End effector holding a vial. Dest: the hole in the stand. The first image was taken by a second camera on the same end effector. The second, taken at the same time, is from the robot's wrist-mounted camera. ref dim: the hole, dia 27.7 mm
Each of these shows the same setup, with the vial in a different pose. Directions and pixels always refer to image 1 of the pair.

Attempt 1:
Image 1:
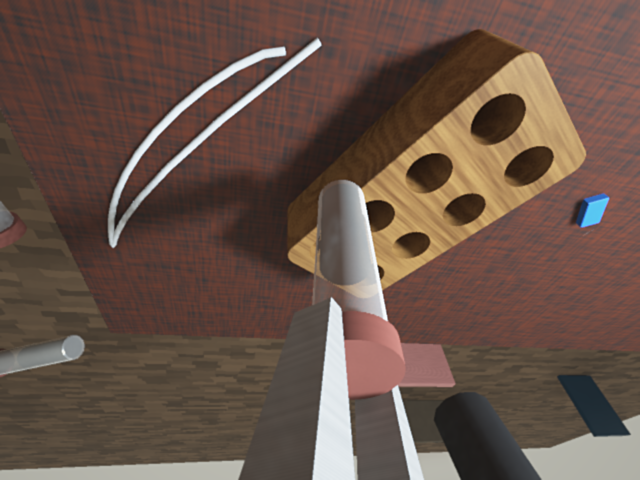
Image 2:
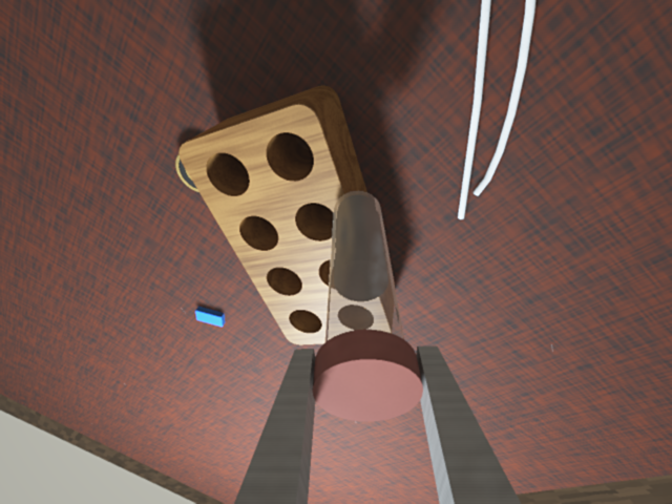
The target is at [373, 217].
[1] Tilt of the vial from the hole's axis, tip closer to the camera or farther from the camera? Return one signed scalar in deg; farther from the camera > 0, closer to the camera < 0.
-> 10
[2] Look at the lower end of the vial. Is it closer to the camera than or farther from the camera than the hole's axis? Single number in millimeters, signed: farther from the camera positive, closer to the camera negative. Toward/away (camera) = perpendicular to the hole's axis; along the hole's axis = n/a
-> -22.4
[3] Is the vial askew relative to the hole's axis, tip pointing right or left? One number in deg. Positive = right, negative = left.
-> 3
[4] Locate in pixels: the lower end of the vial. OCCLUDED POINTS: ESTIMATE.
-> [341, 199]

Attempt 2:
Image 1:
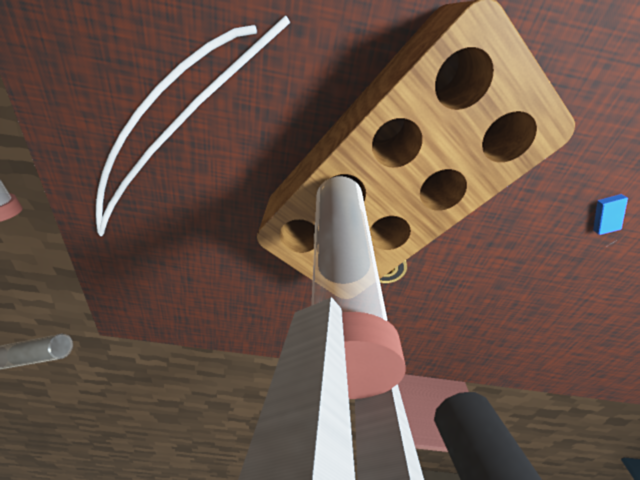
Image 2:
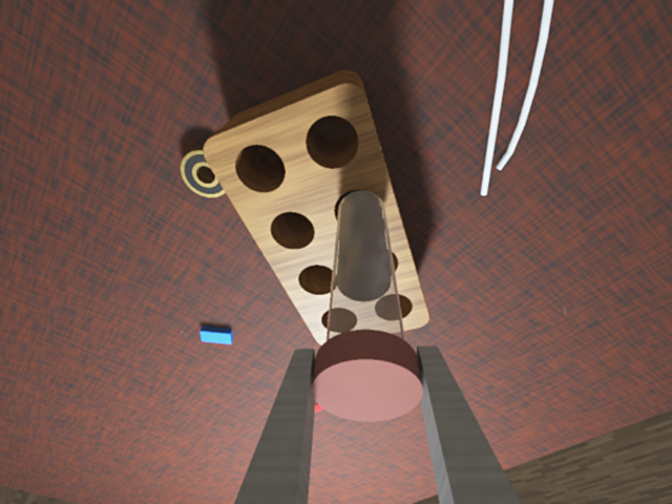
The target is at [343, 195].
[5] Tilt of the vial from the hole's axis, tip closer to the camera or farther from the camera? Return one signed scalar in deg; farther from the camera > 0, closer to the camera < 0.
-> -1
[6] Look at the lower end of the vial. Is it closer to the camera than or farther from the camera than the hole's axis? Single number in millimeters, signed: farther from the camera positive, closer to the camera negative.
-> -1.3
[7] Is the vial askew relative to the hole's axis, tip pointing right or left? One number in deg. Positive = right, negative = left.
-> -1
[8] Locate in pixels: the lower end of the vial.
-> [339, 196]

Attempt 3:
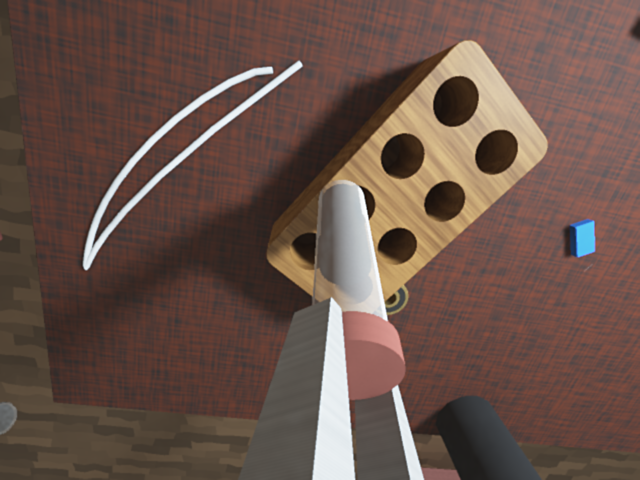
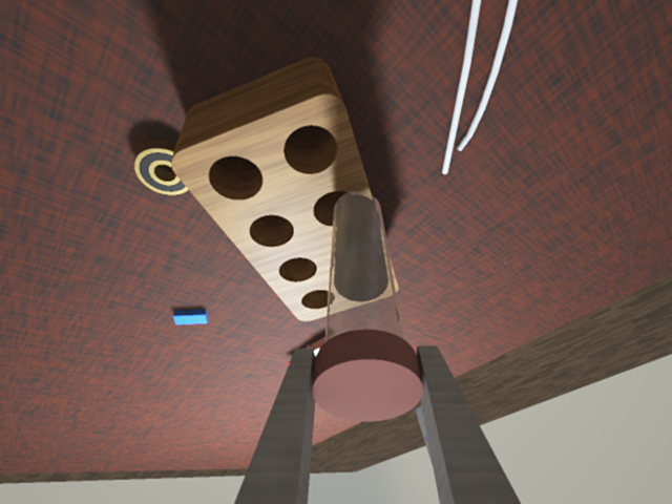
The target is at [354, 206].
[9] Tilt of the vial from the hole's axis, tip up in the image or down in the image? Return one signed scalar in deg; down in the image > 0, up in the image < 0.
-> -15
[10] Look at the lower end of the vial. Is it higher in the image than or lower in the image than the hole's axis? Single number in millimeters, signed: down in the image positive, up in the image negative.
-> -6.9
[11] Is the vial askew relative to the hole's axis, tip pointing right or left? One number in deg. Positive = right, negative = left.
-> 5
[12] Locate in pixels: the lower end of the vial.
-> [341, 199]

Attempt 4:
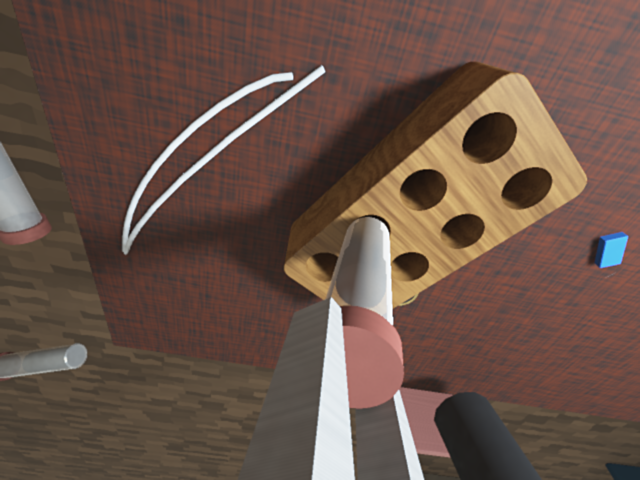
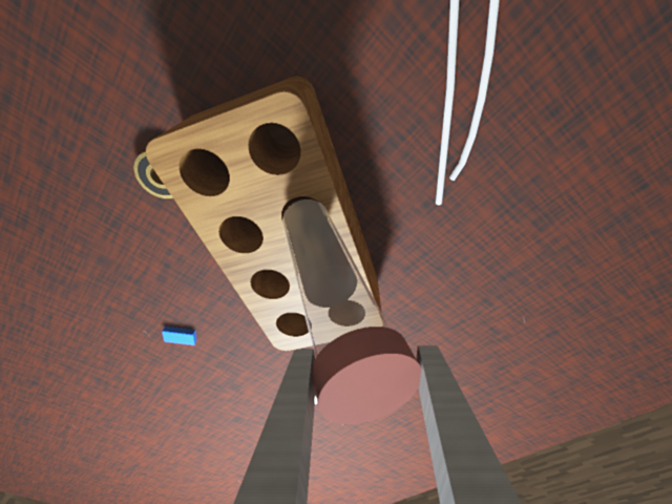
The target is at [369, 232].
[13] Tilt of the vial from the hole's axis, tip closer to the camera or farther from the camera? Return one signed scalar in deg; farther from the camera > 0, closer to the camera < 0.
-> 15
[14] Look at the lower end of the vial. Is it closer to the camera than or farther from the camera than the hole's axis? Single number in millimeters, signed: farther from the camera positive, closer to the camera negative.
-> -1.1
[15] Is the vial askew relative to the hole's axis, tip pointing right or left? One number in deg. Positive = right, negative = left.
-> 6
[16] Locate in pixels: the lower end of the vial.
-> [367, 236]

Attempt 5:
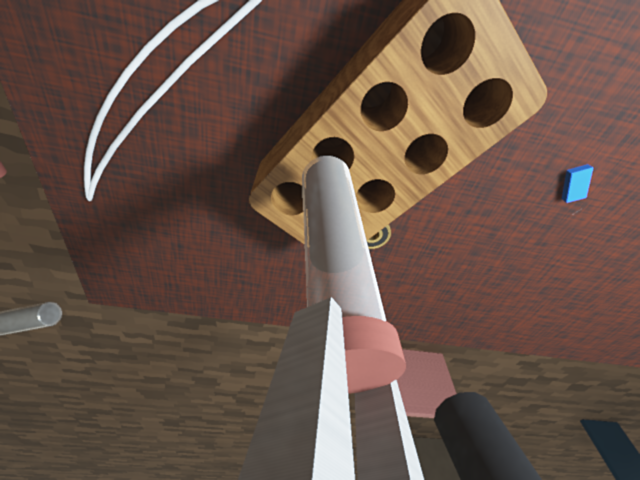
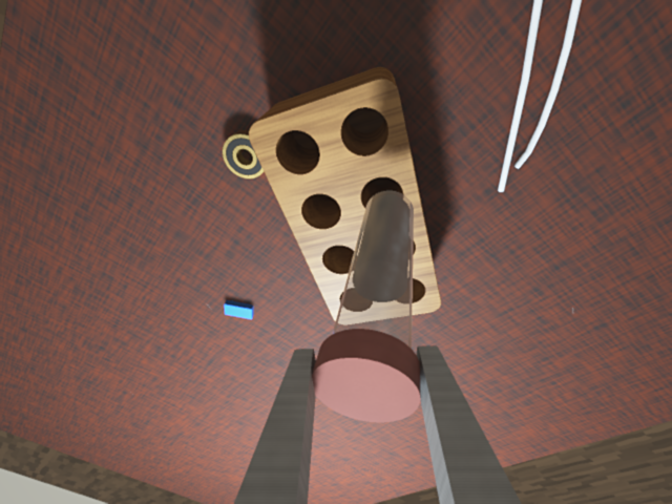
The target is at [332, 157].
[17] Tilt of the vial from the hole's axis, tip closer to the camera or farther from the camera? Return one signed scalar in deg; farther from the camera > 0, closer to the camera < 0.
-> -5
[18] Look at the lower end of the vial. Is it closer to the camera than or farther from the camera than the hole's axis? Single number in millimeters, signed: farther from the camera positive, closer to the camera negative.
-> -1.5
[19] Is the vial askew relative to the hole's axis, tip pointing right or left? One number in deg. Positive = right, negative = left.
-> -3
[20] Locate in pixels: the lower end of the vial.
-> [325, 176]

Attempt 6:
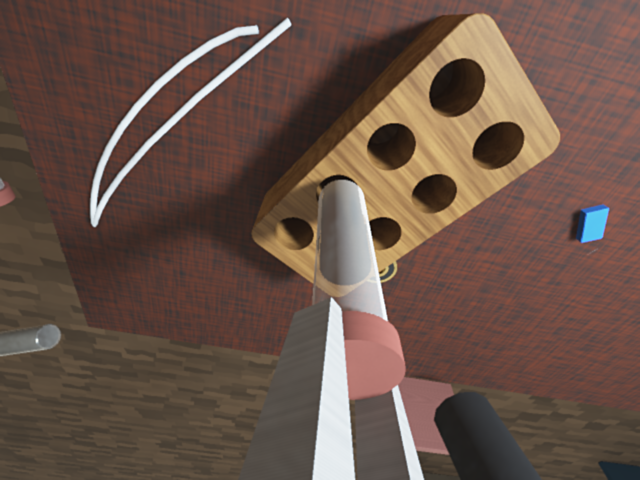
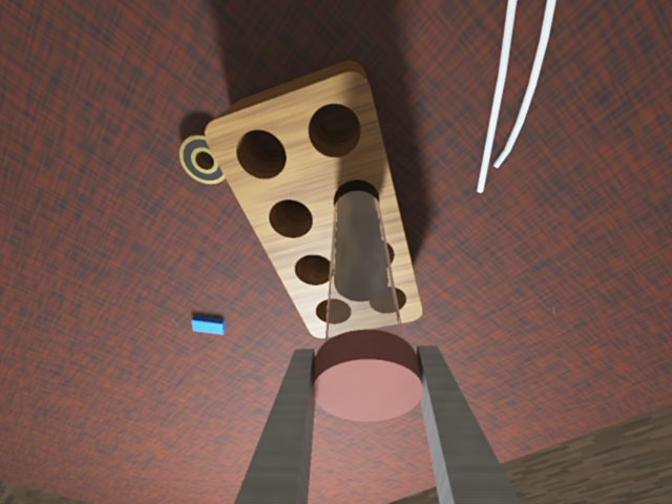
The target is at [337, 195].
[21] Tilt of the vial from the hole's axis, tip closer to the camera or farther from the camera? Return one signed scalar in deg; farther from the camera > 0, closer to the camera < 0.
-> 0
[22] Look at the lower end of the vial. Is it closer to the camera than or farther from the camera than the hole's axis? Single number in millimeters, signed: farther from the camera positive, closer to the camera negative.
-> -1.1
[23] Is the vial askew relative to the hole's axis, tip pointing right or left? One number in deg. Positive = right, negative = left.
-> 0
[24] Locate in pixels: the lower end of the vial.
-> [341, 199]
